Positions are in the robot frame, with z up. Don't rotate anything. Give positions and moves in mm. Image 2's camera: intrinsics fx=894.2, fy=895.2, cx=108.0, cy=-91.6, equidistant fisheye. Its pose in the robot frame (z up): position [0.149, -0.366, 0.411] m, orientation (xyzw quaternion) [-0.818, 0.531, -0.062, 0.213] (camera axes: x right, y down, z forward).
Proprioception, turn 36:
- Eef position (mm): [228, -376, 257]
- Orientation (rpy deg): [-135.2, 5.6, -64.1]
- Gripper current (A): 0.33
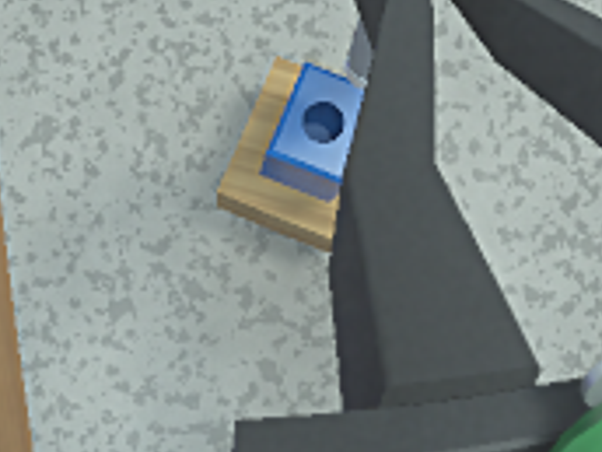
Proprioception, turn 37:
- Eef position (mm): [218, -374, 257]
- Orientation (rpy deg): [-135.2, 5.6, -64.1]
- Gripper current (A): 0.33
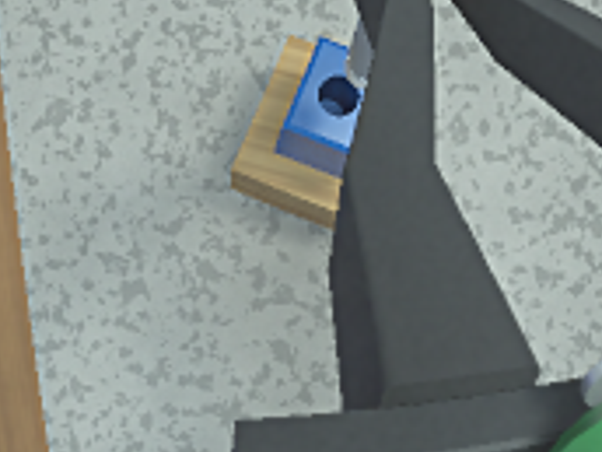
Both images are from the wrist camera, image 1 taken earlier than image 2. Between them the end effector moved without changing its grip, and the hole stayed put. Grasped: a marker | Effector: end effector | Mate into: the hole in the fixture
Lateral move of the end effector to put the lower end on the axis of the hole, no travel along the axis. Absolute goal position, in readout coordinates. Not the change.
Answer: [222, -371, 257]
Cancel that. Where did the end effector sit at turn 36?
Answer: [228, -376, 257]
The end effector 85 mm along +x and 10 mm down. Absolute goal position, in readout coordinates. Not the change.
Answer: [303, -374, 247]
